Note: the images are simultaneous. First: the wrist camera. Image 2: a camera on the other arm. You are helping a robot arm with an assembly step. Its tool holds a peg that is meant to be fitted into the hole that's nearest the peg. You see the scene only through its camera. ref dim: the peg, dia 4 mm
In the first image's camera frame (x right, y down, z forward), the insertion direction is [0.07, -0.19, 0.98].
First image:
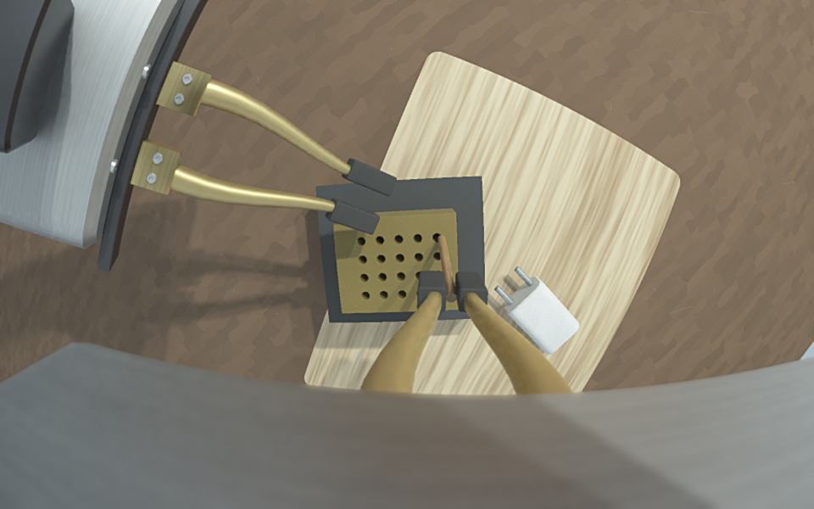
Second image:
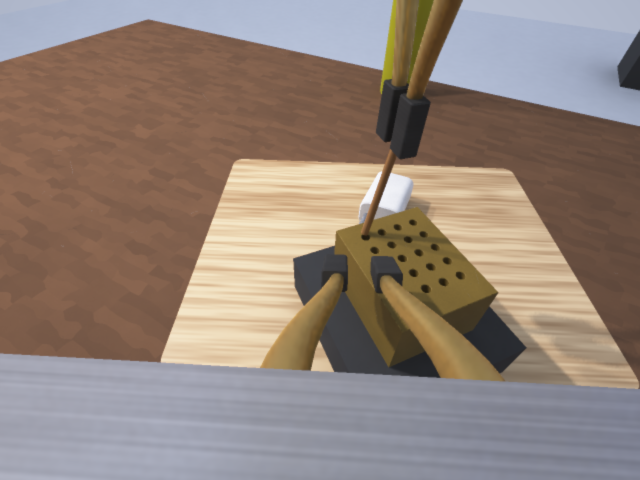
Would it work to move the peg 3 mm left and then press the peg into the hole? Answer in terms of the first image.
No. Tilt the peg's back end 2° left and 11° toward the top of the picture, pivoting on its tip. Then make that move, and slide it straight in.
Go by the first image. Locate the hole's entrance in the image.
(436, 237)
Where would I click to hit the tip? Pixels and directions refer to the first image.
(441, 238)
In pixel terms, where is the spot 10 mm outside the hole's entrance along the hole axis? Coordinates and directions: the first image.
(437, 240)
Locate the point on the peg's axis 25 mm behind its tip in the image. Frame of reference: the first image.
(444, 257)
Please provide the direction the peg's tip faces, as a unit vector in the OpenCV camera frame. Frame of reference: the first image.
[0.03, -0.38, 0.92]
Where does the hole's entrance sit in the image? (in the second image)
(365, 237)
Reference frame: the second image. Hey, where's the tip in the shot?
(364, 232)
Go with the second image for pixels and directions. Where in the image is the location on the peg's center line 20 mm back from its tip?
(375, 202)
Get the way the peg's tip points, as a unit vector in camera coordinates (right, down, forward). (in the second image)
[-0.19, 0.75, 0.64]
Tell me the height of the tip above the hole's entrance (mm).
1
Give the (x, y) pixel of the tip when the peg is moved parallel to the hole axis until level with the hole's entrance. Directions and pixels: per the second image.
(364, 233)
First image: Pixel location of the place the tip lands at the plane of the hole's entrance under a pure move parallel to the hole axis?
(441, 238)
